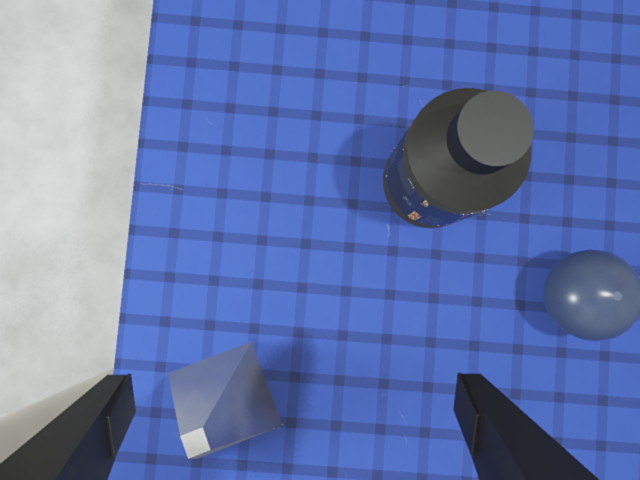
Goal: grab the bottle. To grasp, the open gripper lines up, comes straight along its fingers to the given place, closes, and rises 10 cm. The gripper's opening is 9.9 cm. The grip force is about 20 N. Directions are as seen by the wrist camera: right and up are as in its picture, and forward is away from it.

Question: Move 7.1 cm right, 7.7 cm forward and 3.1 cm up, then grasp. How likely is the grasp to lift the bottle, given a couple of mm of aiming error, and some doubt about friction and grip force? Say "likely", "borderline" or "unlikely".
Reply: unlikely

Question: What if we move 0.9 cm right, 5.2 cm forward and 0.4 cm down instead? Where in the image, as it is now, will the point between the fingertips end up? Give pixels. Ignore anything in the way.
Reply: (324, 366)

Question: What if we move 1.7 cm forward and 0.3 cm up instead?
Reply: (298, 367)

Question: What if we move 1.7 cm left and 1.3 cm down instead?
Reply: (239, 432)

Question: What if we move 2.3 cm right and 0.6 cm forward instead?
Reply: (367, 386)

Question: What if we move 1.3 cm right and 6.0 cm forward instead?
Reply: (334, 352)

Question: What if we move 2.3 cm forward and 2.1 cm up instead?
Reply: (298, 314)

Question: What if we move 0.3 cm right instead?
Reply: (306, 391)
